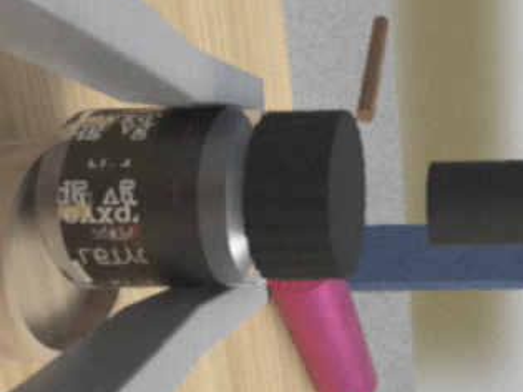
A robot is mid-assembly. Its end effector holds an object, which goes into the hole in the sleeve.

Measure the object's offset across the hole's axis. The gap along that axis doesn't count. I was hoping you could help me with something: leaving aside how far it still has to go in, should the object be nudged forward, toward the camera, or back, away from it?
back

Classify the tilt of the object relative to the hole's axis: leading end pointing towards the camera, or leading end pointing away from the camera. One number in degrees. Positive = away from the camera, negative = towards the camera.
0

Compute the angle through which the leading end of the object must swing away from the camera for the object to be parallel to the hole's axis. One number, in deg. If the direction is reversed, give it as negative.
0

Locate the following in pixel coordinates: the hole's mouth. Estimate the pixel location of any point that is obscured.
(77, 248)

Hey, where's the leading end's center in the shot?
(83, 197)

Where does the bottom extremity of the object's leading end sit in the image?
(80, 274)

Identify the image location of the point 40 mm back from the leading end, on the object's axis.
(340, 194)

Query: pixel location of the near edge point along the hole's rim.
(11, 252)

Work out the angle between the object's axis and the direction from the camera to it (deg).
61 degrees

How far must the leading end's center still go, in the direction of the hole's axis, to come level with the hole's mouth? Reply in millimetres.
2.2 mm

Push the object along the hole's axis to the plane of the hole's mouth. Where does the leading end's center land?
(69, 197)

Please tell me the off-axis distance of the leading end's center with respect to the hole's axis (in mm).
8.3 mm
